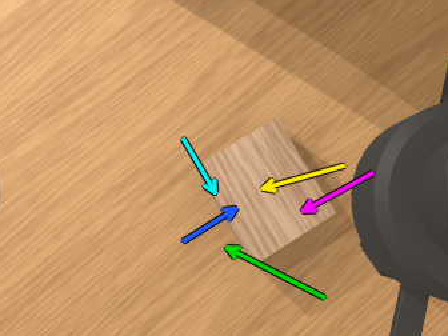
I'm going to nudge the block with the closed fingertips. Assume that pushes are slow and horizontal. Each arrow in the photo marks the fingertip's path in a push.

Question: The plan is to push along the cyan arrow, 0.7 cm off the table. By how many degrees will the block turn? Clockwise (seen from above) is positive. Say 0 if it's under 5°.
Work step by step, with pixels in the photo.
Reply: The push goes from (183, 139) to (215, 192).
In the photo, it goes mostly down.
The center of mass is at (263, 190).
The push's line passes left of the center of mass.
Pushing down, left of the center of mass, turns it counterclockwise.
Answer: -32
